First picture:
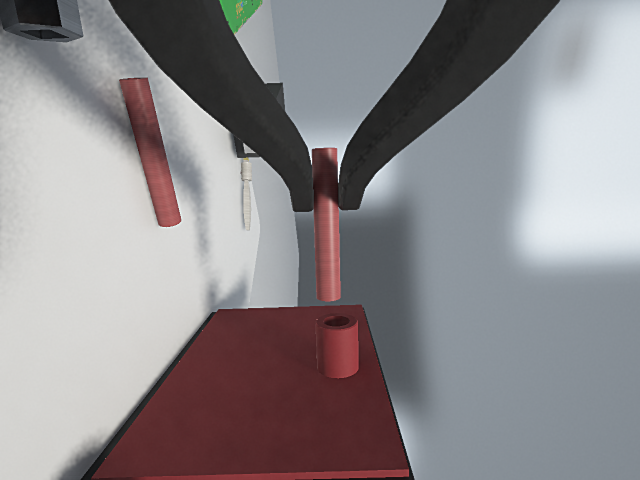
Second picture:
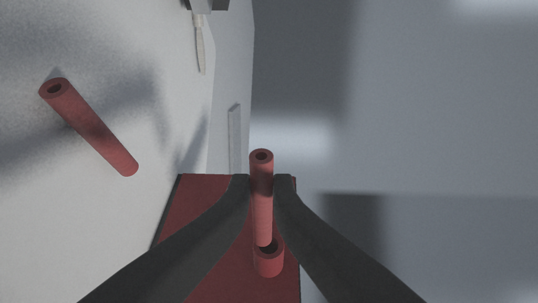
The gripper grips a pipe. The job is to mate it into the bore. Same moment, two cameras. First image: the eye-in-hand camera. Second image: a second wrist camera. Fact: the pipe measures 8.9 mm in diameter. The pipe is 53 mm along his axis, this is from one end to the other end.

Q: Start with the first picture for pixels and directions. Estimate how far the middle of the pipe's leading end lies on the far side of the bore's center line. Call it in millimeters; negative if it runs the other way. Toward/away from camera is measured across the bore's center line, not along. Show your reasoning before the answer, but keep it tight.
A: The first picture: tip at [328, 297], bore at [336, 320]
The second picture: tip at [262, 238], bore at [268, 244]
Let g be the gap along the axis, d the offset away from the first picture's camera, and s the offset to the right in the first picture
s ≈ -2.7 mm
In the first picture it looks 8.6 mm out along the axis: 0.92 g + 0.39 d = 8.6
In the second picture it looks 3.0 mm out along the axis: 0.5 g + 0.86 d - 0.05 s = 3.0
Solving: g = 10.5 mm, d = -2.8 mm
Answer: -2.8
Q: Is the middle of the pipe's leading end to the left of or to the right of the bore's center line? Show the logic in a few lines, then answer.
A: Tip at [328, 297], bore at [336, 320]
Gap along the axis ≈ 10.6 mm
Pushed straight in, it lands at [329, 324]
Its miss has a component of 7.2 px to the left
Scale that way ≈ 2.65 px/mm
Offset = 7.2 / 2.65 = 2.7 mm
Answer: left
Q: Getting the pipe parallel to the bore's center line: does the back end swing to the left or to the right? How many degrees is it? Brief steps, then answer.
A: Tip at [328, 297]
50 mm back along its center line: [324, 158]
If it were straight, that would be at [323, 158]
The difference has a component of 0.9 px to the right
At about 2.91 px/mm, that's 0.9 / 2.91 = 0.3 mm
Its back end leans asin(0.3 / 50) = 0° that way
Answer: 0 degrees
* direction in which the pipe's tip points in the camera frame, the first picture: [0.03, 0.98, 0.18]
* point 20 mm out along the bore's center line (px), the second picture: [268, 221]
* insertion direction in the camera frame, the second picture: [0.00, 0.75, 0.67]
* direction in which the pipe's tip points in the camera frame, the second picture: [-0.01, 0.75, 0.66]
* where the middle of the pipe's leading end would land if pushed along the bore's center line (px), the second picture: [262, 249]
